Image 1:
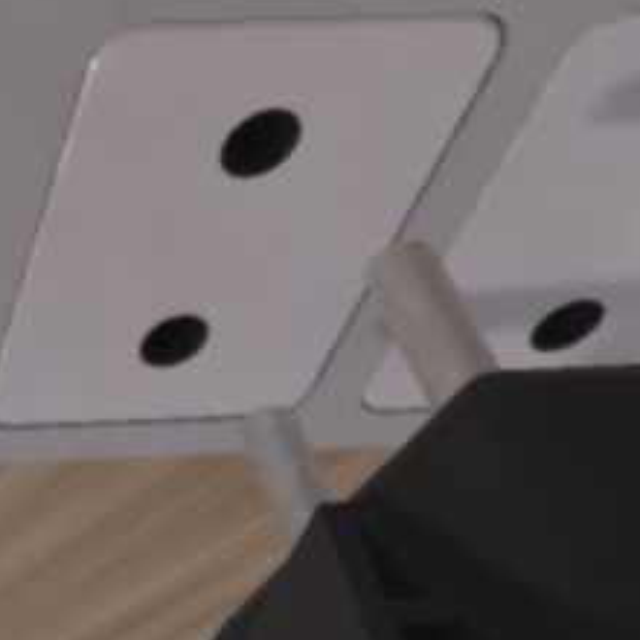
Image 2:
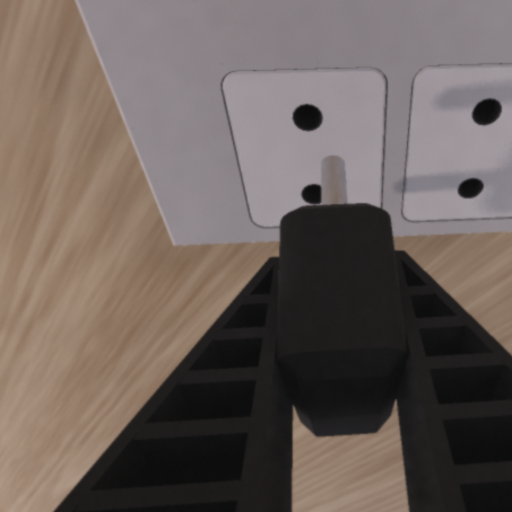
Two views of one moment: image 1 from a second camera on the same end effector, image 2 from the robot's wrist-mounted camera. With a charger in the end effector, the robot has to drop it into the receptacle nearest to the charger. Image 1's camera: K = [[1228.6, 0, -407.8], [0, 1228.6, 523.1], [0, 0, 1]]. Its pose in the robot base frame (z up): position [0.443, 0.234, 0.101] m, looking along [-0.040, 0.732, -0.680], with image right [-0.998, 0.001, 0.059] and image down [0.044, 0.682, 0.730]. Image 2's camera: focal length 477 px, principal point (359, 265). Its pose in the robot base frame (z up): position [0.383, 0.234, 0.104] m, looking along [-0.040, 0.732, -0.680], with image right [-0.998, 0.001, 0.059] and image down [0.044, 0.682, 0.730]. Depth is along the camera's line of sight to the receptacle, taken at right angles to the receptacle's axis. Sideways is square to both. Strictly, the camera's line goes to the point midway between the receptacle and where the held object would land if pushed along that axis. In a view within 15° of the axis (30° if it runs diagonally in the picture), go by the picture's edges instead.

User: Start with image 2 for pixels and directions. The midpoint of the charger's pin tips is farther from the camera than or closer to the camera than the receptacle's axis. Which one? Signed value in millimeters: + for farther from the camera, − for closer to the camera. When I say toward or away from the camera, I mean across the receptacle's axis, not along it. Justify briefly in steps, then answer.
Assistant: Image 2: leading end at (334, 195), receptacle at (311, 158)
Image 1: leading end at (324, 344), receptacle at (214, 249)
Let g be the gap along the axis, d the offset away from image 2's camera, and s the offset to the right in image 2
s ≈ 4.6 mm
In image 2 it looks 6.9 mm out along the axis: 0.57 g + 0.82 d - 0.03 s = 6.9
In image 1 it looks 2.4 mm across the axis (right is positive): -0.73 d + 0.69 s = 2.4
Solving: g = 10.8 mm, d = 1.1 mm
Answer: 1.1
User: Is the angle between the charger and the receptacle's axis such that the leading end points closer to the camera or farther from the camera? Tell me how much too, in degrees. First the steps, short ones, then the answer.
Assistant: If it were straight, the charger would be seen about 39° from end-on
It's seen about 51° from end-on
Its tail end leans 51 - 39 = 12° farther from the camera, so its leading end points closer to the camera
Answer: 12° closer
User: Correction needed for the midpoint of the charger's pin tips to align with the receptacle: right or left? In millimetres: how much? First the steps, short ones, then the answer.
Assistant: Leading end at (334, 195), receptacle at (311, 158)
Gap along the axis ≈ 11.0 mm
Pushed straight in, it lands at (333, 163)
Its miss has a component of 21.8 px right
Scale that way ≈ 4.75 px/mm
Offset = 21.8 / 4.75 = 4.6 mm
Answer: 4.6 mm left
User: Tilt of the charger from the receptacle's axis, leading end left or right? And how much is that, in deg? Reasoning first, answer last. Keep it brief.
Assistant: Leading end at (334, 195)
30 mm back along its center line: (341, 337)
If it were straight, that would be at (339, 318)
The difference has a component of 3.5 px right
At about 6.28 px/mm, that's 3.5 / 6.28 = 0.6 mm
Its tail end leans asin(0.6 / 30) = 1° that way, so its leading end points left
Answer: 1° left
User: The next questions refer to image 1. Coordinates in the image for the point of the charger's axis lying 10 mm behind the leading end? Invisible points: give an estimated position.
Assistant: (375, 452)
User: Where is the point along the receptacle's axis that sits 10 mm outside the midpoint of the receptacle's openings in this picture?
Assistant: (267, 325)
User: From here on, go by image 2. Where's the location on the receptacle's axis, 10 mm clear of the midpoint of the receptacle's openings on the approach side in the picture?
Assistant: (310, 188)
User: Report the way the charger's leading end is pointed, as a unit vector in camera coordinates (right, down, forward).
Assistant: [-0.07, -0.86, 0.51]
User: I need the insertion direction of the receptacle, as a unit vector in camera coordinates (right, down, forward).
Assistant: [-0.06, -0.73, 0.68]
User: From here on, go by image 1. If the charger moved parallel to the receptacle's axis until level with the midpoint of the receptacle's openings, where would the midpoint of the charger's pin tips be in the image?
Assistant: (262, 260)
